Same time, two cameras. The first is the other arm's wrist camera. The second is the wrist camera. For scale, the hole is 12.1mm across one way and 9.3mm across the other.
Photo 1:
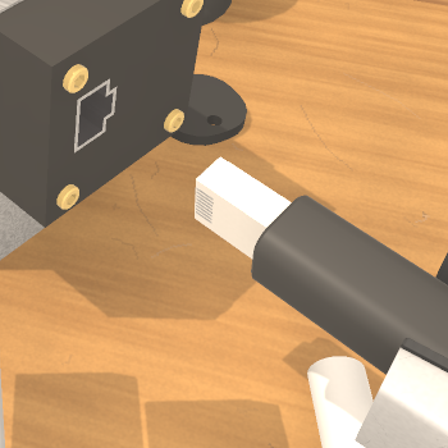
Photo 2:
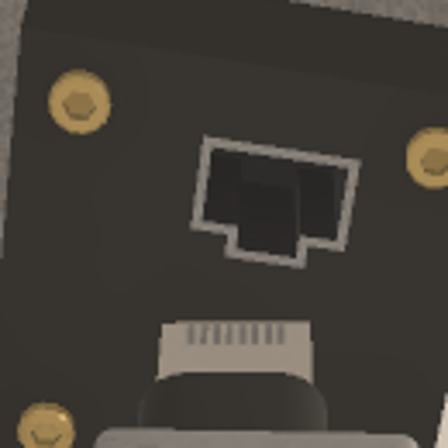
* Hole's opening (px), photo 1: (91, 116)
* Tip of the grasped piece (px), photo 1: (206, 187)
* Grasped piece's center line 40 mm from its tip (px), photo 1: (413, 328)
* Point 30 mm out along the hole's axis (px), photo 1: (219, 204)
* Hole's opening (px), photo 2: (275, 194)
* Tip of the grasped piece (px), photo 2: (237, 358)
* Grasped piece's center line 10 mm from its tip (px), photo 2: (235, 421)
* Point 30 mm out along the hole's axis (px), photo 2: (274, 355)
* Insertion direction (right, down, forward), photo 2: [-0.06, -0.58, 0.81]
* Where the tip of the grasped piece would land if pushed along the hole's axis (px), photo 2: (241, 226)
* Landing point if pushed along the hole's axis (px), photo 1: (103, 117)

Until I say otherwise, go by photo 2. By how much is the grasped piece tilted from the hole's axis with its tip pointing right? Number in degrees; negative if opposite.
0

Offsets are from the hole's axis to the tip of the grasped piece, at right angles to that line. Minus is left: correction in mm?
2.9 mm

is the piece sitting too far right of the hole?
no

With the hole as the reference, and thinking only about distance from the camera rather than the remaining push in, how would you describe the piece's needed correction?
Closer to the camera

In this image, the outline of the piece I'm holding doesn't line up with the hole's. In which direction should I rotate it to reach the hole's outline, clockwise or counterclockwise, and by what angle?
Clockwise, 9°.

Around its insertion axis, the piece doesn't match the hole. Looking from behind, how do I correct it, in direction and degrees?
Clockwise by 9°
